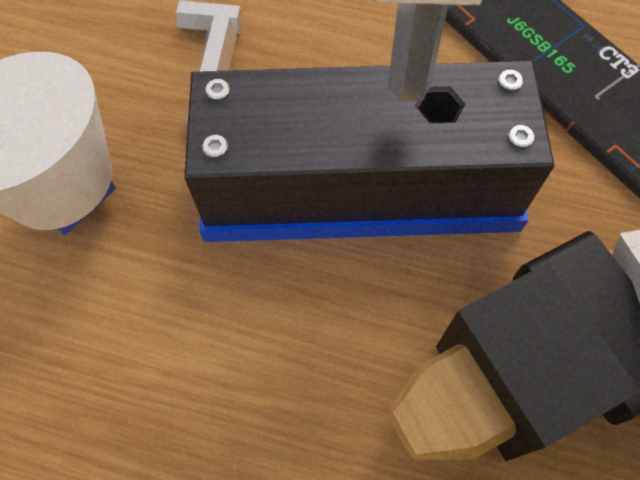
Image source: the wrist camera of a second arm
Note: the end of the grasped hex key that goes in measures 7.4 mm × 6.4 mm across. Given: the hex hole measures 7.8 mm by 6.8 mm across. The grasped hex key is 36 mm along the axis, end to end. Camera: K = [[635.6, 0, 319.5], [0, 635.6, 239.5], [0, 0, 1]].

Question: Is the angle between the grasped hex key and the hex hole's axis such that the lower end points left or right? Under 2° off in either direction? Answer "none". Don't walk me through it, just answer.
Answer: none

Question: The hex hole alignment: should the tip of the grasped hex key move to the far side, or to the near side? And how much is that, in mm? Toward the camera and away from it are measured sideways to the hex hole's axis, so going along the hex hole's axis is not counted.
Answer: far side, 4.8 mm

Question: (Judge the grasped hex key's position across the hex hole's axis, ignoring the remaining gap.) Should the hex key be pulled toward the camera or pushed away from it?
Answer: pushed

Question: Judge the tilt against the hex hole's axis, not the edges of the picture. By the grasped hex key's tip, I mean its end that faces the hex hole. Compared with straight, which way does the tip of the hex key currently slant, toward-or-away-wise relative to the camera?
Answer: Toward the camera

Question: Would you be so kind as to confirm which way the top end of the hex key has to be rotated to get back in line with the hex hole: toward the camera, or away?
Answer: Toward

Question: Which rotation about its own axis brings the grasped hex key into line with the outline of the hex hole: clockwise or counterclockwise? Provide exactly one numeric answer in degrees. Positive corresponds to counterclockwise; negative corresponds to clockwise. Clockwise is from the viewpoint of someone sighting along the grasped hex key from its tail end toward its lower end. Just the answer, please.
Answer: -2

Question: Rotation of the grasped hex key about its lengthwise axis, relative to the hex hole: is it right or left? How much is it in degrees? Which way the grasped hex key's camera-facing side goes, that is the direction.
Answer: right, 2°
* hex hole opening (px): (440, 104)
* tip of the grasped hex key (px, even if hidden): (409, 87)
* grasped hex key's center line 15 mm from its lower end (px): (420, 20)
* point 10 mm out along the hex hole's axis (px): (449, 69)
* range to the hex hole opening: 12.2 cm
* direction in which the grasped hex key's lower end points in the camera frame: [0.02, 0.44, 0.90]
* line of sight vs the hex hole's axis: 37°
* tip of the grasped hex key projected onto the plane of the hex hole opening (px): (403, 119)
